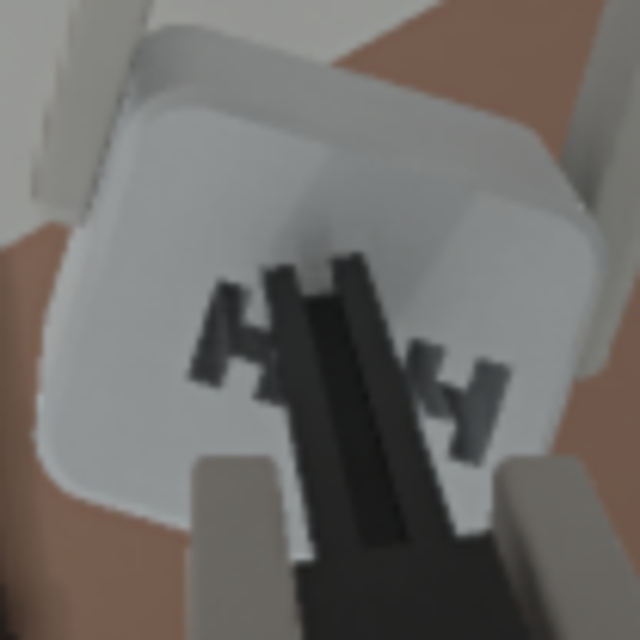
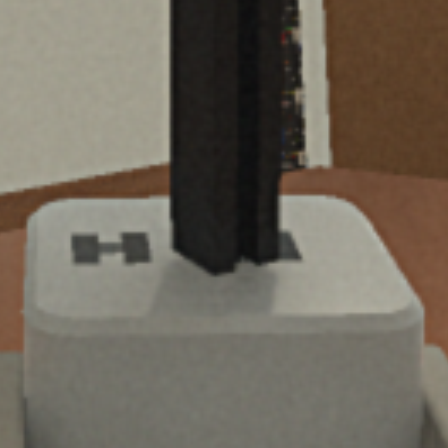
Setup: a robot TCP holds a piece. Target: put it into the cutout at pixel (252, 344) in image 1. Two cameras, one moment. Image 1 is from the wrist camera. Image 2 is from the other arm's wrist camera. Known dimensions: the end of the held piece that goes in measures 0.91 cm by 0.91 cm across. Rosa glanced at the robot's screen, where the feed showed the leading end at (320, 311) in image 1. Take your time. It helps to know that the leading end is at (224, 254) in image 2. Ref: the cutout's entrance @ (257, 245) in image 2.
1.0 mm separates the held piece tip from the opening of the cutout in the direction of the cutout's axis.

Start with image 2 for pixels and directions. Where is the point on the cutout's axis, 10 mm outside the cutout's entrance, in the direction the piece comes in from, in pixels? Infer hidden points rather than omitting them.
(258, 166)
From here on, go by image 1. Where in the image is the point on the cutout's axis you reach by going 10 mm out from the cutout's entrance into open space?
(259, 387)
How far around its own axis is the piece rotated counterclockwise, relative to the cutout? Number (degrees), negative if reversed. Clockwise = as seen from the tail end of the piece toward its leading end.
+26.7
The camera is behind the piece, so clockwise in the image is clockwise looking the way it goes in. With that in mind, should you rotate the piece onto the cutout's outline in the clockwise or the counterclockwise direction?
Rotate it in the clockwise direction.
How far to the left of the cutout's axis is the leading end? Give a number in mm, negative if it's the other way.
-6.3
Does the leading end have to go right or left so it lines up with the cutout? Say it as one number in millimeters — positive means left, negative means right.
+6.3
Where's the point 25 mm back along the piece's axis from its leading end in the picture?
(349, 425)
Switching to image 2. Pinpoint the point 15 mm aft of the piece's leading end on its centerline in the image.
(225, 130)
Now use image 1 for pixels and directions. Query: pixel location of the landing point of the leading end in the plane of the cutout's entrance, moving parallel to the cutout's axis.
(319, 307)
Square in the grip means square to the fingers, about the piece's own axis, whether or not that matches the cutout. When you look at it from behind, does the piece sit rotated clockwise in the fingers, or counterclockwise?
counterclockwise
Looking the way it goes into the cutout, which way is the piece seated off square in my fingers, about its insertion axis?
Counterclockwise
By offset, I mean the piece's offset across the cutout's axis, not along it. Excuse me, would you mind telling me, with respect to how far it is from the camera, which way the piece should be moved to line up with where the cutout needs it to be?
Farther from the camera
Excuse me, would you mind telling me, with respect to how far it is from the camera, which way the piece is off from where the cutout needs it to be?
Too near the camera
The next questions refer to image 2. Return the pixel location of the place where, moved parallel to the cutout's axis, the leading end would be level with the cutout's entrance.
(224, 262)
